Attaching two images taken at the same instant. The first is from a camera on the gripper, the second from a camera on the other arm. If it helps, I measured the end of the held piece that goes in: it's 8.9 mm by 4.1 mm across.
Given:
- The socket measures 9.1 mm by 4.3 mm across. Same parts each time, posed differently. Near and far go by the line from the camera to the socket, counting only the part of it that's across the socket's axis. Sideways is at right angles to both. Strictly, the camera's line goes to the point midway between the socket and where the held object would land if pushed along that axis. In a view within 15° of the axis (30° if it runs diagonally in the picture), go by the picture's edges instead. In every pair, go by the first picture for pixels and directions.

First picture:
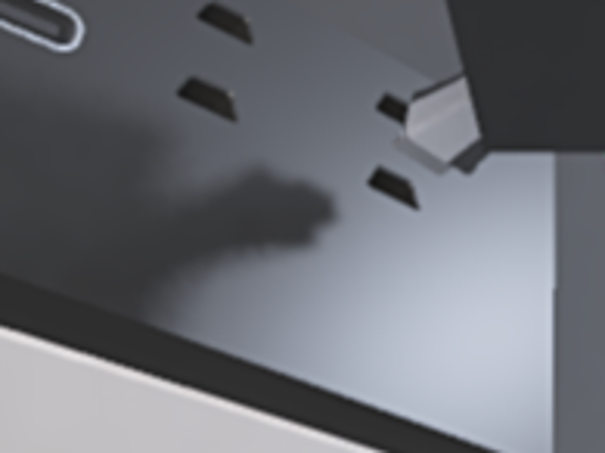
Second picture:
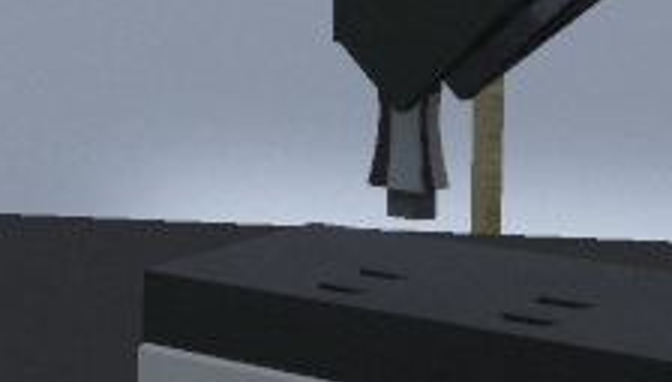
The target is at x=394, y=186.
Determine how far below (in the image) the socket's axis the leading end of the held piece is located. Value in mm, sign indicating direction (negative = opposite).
-2
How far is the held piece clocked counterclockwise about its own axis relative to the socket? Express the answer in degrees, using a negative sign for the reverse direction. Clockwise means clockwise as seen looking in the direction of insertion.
-5
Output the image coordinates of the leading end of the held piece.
x=417, y=150

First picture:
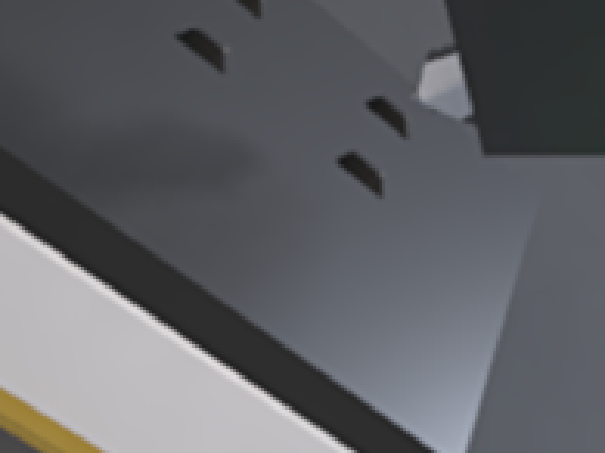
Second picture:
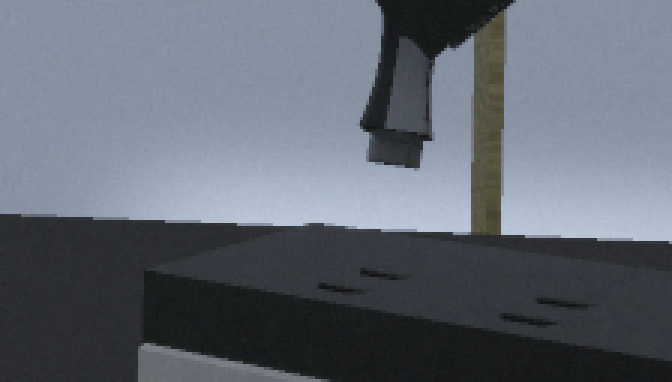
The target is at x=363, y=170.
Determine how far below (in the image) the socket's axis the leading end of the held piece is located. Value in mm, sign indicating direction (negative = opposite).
-2
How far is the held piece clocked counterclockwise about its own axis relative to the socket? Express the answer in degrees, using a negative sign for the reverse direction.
18
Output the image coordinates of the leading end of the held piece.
x=437, y=99

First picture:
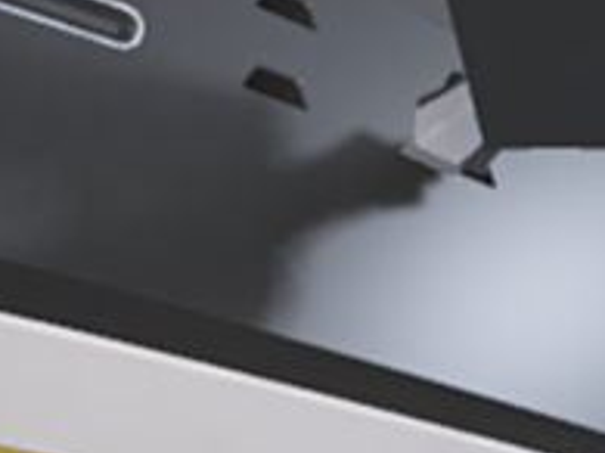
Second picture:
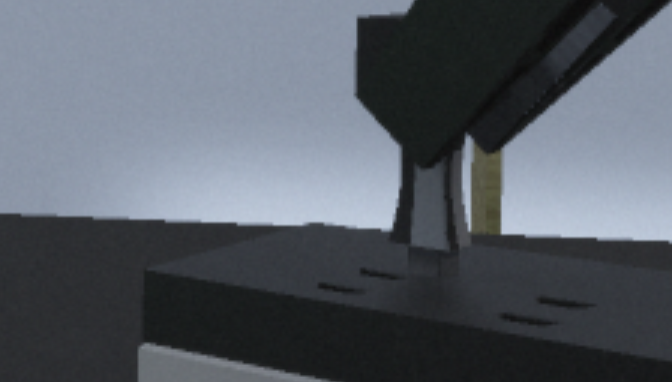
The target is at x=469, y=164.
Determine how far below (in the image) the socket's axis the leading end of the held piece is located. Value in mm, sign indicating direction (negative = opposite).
-5
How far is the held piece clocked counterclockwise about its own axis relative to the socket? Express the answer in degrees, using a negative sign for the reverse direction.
-3
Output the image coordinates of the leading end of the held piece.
x=428, y=153

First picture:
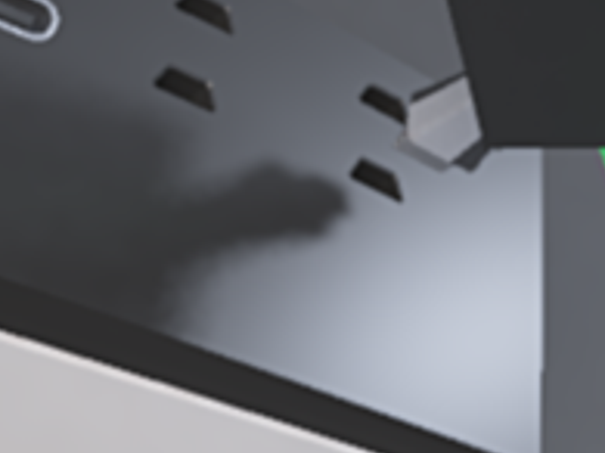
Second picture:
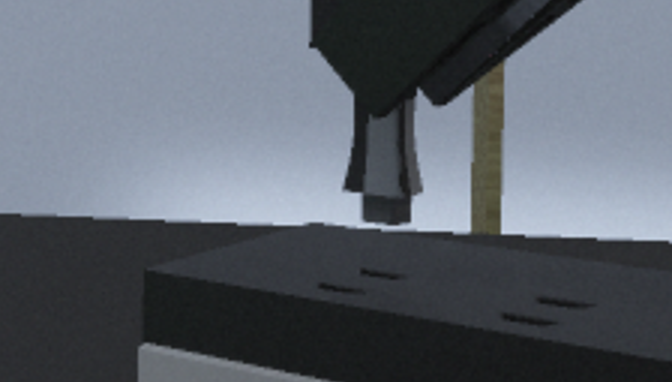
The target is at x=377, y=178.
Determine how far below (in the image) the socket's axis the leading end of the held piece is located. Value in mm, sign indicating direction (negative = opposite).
0
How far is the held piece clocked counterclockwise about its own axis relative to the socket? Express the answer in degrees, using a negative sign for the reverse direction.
0
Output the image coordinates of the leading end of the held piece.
x=418, y=149
